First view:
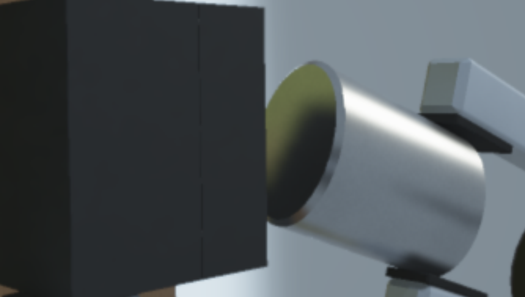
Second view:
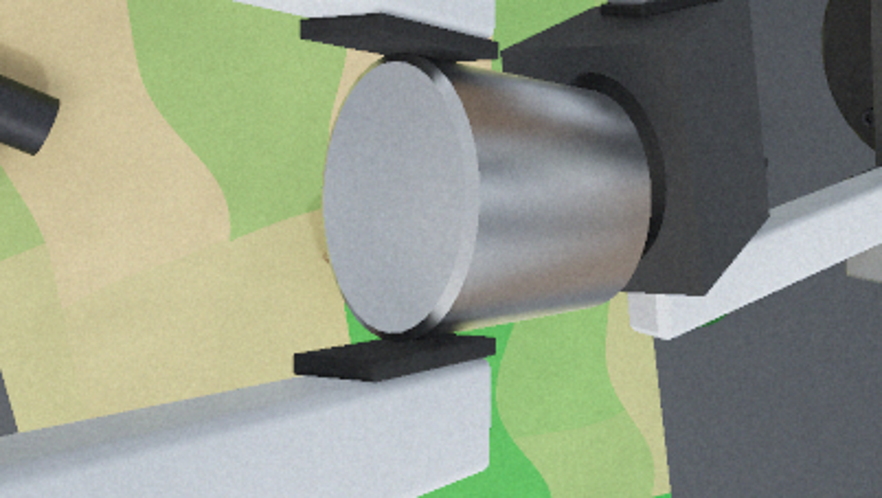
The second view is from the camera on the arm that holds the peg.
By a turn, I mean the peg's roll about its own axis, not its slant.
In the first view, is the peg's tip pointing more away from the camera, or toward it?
toward
